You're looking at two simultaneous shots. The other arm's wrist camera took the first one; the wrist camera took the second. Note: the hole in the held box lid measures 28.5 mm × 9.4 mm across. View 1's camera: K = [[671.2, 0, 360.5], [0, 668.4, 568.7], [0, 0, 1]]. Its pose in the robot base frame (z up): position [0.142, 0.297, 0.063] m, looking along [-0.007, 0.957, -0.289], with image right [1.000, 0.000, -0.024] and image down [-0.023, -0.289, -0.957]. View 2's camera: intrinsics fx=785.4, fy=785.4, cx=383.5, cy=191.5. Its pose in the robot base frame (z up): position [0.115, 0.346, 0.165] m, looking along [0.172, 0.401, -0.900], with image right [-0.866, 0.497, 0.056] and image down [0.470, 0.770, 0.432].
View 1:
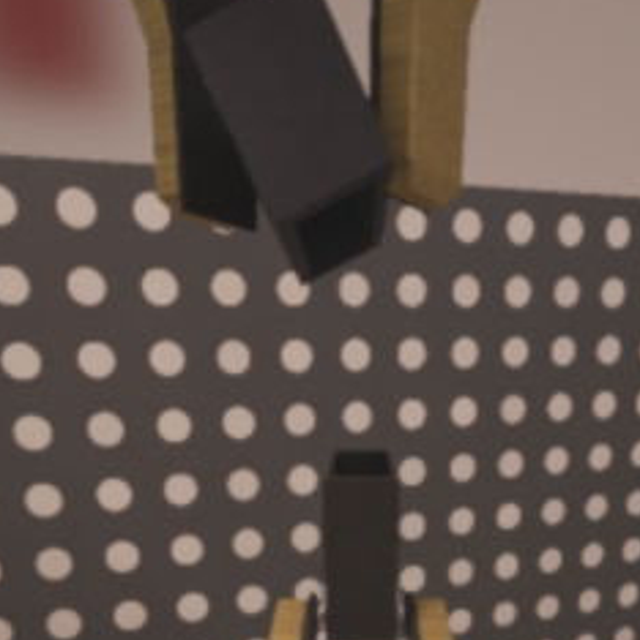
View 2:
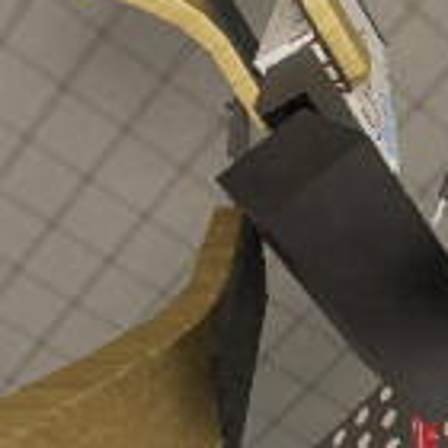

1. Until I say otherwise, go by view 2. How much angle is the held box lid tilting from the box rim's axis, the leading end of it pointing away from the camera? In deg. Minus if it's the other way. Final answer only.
+13

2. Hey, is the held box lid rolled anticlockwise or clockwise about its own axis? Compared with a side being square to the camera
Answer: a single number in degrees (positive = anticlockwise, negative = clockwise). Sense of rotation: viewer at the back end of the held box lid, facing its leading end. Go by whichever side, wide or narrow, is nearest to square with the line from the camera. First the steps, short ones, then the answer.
Across its leading end, its midline runs from (291, 275) to (371, 207)
Square to the camera, that would run from (300, 283) to (363, 198)
So it's rolled about 14° clockwise
Answer: -14

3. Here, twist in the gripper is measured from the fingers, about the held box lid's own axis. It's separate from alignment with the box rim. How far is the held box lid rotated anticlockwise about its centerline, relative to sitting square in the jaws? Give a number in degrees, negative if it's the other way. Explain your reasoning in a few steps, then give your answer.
Across its leading end, its midline runs from (291, 275) to (371, 207)
Square in the fingers, that would run from (282, 249) to (379, 232)
So it's rolled about 33° anticlockwise
Answer: +33

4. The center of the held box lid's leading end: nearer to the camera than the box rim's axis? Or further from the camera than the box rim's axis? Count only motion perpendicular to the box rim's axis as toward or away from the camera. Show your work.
View 2: leading end at (332, 240), box rim at (326, 167)
View 1: leading end at (339, 237), box rim at (361, 461)
Let g be the gap along the axis, d the offset away from view 2's camera, and s the offset to the right in view 2
s ≈ 1.4 mm
In view 2 it looks 9.1 mm out along the axis: 0.42 g + 0.91 d - 0.01 s = 9.1
In view 1 it looks 26.9 mm out along the axis: 0.99 g + 0.11 d + 0.08 s = 26.9
Solving: g = 27.3 mm, d = -2.6 mm
Answer: Nearer

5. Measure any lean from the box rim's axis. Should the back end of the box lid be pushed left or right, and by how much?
Left, 23°

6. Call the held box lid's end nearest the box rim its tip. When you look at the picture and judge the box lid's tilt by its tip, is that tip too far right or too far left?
The tip is too far left.

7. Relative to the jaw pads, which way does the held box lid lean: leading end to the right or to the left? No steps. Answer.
Left

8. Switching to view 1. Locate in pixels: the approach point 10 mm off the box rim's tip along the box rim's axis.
(361, 385)

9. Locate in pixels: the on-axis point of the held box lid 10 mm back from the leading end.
(301, 155)

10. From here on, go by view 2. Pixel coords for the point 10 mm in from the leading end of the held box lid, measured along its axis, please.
(366, 266)

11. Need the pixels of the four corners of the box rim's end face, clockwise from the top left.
(252, 108), (302, 80), (394, 221), (348, 246)

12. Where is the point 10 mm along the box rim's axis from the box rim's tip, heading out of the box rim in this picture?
(324, 195)

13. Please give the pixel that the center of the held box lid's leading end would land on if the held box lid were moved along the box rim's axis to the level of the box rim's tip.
(336, 153)

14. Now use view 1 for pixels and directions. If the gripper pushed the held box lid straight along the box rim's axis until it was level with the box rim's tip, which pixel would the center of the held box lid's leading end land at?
(341, 463)
